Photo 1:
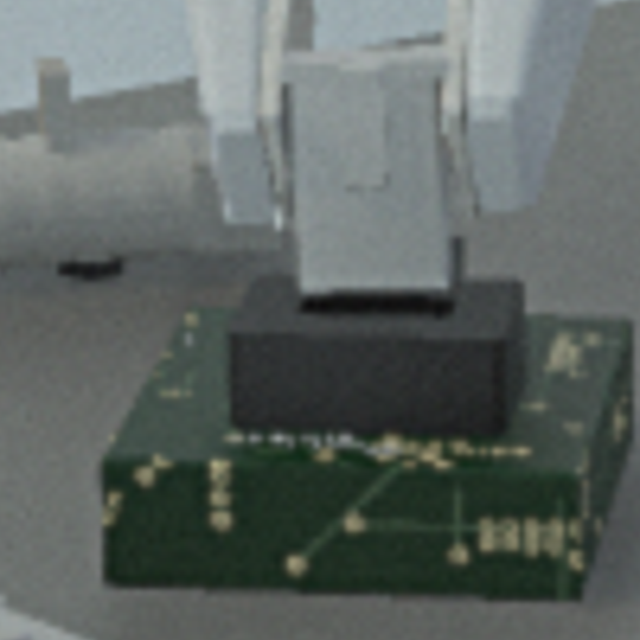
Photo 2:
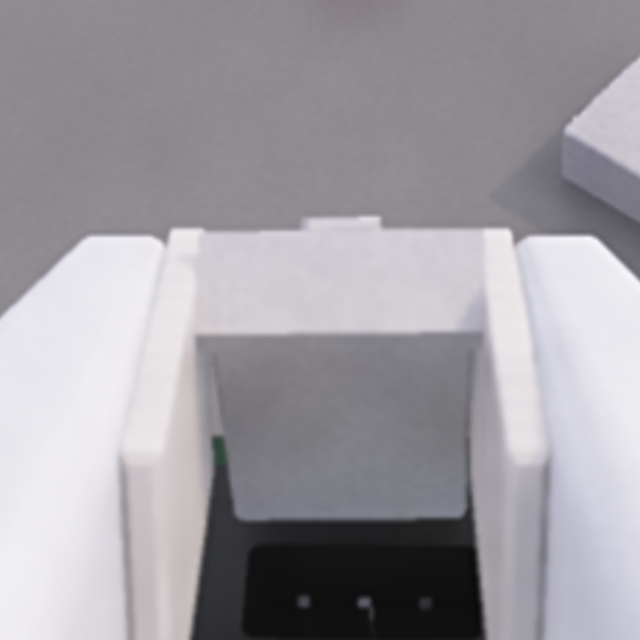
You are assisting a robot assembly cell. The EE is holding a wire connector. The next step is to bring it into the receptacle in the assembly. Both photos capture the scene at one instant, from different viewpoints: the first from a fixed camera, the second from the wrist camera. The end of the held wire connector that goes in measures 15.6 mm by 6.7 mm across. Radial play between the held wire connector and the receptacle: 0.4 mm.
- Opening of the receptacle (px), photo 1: [377, 305]
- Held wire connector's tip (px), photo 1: [376, 283]
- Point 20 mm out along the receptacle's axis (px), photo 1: [373, 121]
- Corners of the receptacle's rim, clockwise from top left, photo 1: [306, 292], [459, 296], [449, 318], [295, 314]
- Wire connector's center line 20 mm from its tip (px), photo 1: [365, 94]
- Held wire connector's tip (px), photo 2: [350, 477]
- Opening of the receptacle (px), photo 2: [363, 591]
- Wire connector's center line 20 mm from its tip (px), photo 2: [342, 319]
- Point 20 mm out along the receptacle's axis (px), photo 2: [343, 429]
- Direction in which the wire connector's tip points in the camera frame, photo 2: [0.02, 0.52, 0.85]
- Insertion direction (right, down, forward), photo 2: [0.06, 0.58, 0.81]
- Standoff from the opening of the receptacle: 4 mm
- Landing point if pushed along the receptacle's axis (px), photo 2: [354, 511]
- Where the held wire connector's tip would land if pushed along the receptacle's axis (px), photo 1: [377, 324]
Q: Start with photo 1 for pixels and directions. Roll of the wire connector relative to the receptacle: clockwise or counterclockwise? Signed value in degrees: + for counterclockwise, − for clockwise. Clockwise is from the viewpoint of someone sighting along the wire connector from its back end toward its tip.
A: 2.6
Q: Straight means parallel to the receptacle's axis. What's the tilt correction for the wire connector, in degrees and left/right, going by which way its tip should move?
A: 1.9° left
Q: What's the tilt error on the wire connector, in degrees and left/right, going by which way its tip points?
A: 1.9° right
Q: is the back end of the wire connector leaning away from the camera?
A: yes
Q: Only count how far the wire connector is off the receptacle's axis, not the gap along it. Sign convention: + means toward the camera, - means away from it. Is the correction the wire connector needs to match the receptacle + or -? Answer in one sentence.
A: The correction is -.
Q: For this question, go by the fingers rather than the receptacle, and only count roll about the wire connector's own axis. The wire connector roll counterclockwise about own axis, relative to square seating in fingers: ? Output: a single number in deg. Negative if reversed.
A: 0.1
